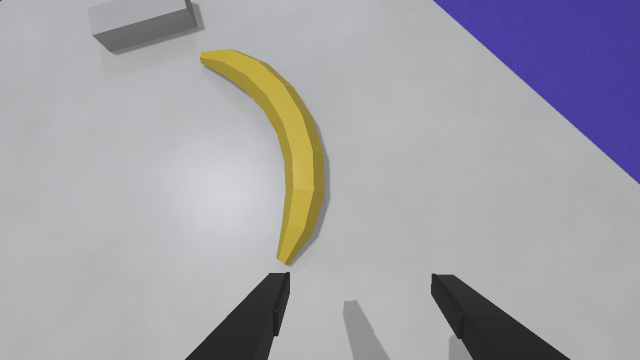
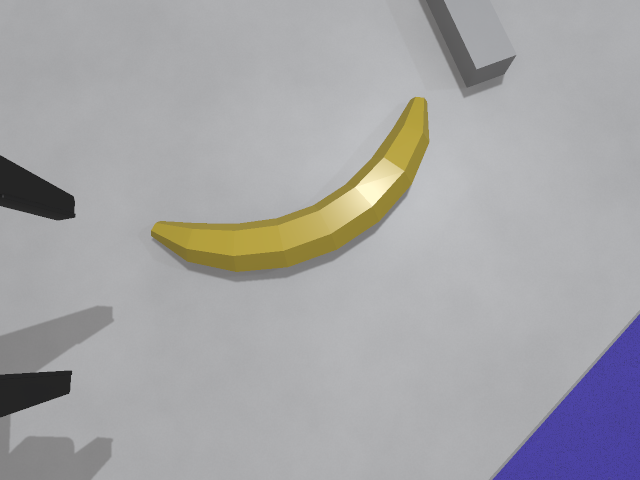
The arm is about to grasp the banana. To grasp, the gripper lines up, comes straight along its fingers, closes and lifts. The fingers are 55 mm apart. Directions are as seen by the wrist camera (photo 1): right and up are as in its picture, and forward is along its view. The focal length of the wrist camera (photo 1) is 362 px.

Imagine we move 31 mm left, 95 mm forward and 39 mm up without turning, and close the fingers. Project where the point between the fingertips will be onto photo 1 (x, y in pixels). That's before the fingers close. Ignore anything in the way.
(296, 181)

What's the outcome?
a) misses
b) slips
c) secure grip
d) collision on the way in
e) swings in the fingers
c
